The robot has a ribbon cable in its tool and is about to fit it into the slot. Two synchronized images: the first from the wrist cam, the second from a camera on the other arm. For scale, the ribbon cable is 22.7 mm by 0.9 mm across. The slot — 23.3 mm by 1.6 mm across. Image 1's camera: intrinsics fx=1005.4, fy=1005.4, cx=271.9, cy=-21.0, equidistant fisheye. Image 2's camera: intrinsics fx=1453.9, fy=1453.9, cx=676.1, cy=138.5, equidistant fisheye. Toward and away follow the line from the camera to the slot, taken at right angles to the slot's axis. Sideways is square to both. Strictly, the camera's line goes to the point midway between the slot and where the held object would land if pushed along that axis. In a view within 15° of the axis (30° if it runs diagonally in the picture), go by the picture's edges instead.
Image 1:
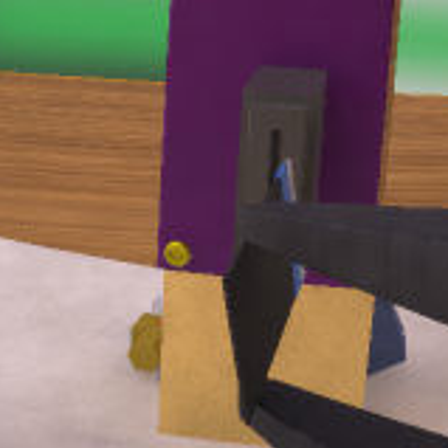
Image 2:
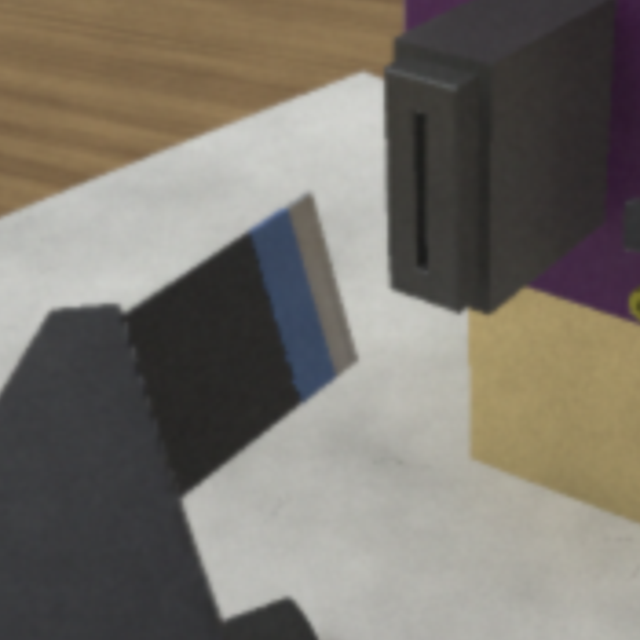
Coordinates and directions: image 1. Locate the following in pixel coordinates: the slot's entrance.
x=272, y=186

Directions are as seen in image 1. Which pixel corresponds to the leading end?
x=295, y=217

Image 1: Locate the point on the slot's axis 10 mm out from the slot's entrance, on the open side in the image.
x=267, y=199

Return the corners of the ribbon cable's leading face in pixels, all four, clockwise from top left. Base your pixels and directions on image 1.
x=285, y=157, x=290, y=157, x=305, y=273, x=300, y=274

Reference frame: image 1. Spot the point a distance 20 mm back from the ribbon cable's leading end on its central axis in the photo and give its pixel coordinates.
x=275, y=264

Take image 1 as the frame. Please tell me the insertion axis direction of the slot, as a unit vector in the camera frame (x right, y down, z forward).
[0.10, -0.06, 0.99]

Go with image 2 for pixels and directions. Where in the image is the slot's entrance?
x=419, y=194

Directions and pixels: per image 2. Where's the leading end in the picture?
x=333, y=278

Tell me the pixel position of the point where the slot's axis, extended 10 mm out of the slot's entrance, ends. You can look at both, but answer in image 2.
x=374, y=224

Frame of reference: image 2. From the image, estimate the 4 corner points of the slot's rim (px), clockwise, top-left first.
x=413, y=113, x=424, y=115, x=426, y=272, x=416, y=268

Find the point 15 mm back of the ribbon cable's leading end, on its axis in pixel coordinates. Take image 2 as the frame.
x=243, y=343

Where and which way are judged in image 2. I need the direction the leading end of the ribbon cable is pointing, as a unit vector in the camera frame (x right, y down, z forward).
[0.52, -0.42, 0.75]

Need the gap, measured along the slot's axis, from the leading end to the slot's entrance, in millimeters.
27

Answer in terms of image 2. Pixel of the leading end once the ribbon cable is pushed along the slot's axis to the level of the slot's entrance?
x=460, y=192

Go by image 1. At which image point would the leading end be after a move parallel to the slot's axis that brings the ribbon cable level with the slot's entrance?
x=305, y=178

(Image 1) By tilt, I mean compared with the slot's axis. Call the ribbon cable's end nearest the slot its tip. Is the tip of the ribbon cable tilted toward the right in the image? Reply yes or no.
yes

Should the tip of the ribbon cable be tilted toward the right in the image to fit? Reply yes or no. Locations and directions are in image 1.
no

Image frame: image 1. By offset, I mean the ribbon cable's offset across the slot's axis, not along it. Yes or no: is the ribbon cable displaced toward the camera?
Yes

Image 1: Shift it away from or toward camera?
Away

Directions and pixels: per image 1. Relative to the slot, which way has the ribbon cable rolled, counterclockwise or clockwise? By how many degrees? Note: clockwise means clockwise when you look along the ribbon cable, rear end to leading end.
10° counterclockwise

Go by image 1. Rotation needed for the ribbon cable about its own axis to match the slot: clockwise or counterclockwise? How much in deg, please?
10° clockwise

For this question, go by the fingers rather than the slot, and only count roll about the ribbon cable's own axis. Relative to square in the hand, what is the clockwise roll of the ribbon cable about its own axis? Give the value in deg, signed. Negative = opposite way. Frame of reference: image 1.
-6

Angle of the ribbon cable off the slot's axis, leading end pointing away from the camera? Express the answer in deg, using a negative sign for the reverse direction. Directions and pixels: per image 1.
-7

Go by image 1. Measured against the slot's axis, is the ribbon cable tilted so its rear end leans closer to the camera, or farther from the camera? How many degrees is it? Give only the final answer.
7° farther

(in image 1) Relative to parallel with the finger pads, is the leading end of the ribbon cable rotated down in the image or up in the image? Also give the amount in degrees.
9° up

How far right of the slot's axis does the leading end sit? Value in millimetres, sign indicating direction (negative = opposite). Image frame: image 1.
6

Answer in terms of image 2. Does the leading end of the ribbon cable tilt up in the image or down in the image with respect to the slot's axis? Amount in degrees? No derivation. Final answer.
1° up

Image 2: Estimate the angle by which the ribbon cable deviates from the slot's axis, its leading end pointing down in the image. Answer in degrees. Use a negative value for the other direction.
-1
